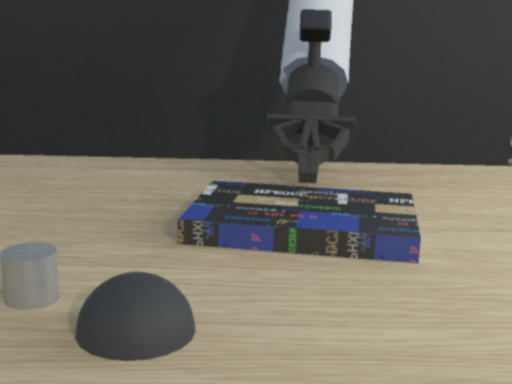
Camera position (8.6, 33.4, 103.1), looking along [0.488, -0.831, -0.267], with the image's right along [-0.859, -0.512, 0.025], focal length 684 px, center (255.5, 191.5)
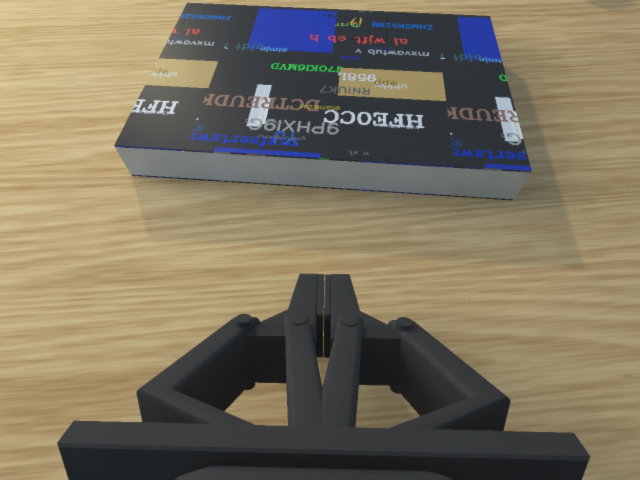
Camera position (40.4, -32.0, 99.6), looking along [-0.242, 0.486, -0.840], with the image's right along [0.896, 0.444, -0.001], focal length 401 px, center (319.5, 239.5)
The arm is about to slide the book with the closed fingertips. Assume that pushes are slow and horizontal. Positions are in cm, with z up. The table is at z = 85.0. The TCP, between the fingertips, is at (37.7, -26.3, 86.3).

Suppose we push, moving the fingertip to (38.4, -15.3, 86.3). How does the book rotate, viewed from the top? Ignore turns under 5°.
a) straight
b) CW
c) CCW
c
